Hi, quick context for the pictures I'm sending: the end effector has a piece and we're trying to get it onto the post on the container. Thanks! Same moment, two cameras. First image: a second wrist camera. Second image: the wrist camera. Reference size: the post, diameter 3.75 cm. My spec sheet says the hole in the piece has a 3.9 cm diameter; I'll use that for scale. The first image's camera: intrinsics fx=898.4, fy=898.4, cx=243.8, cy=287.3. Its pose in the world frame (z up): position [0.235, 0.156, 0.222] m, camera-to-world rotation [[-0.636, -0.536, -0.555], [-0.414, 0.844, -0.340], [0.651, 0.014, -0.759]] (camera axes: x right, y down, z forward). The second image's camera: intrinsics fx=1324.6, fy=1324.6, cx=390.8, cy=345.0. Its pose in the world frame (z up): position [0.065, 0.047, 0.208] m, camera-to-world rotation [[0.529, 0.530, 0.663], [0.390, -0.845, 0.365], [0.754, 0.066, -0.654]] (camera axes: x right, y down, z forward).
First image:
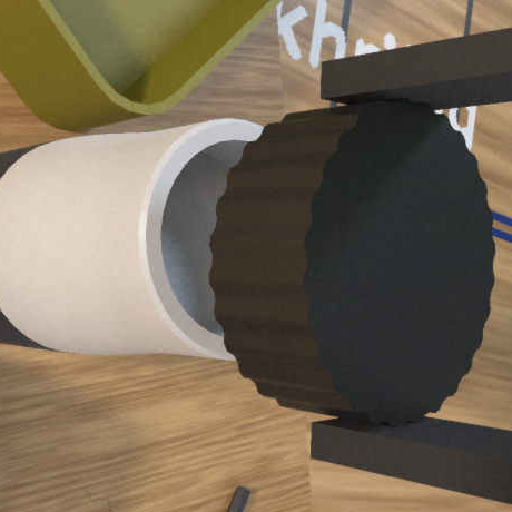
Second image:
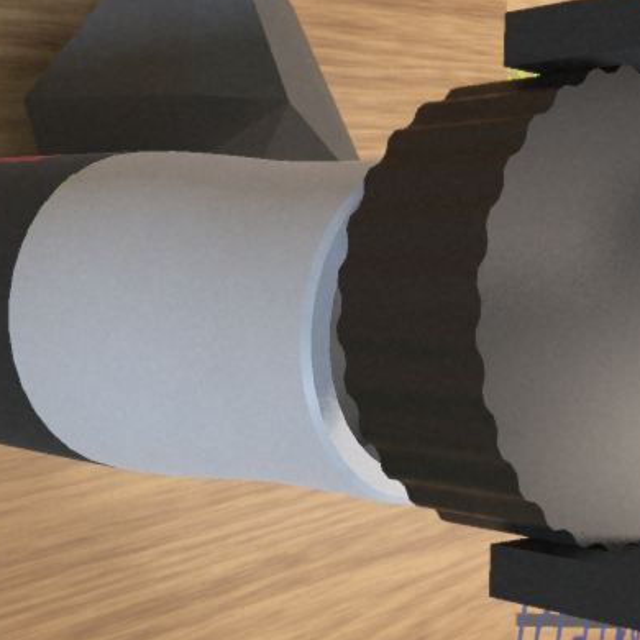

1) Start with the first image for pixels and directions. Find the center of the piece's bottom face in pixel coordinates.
(318, 261)

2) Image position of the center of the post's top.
(242, 239)

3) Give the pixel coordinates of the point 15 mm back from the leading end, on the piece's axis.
(403, 263)

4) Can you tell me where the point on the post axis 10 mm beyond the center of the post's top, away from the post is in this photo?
(286, 238)

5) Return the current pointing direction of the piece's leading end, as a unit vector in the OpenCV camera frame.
[-0.70, -0.04, 0.71]

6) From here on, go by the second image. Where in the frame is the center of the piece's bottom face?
(498, 306)

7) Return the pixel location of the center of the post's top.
(427, 333)

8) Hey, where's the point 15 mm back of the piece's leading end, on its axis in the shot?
(623, 309)

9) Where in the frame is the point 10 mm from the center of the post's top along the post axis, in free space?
(501, 338)

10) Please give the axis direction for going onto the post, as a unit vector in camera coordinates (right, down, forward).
[-0.75, -0.07, 0.65]

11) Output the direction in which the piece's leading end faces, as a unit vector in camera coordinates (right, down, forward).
[-0.70, -0.04, 0.71]

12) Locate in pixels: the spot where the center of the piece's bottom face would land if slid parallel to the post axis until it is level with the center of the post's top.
(403, 301)

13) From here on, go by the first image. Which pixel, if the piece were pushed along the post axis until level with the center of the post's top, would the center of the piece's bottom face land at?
(262, 262)

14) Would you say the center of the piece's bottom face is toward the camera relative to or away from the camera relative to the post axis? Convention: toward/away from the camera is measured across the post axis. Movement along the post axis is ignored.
away

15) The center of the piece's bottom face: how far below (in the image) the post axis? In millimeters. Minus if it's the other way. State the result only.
4

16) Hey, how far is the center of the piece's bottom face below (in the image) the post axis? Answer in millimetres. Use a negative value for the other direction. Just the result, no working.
4

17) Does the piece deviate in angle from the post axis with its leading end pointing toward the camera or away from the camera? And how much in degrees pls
toward, 4.1°

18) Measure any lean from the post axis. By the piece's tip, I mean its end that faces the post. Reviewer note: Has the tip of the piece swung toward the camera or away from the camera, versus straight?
The tip has swung 4.1° toward the camera.

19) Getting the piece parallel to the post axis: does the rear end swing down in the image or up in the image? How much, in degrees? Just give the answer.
up, 1.7°

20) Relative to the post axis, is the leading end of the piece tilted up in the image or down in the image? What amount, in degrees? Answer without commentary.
up, 1.7°

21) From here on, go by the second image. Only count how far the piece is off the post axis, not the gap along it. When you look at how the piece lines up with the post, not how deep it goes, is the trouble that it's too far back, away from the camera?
No

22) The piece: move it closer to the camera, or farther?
Farther
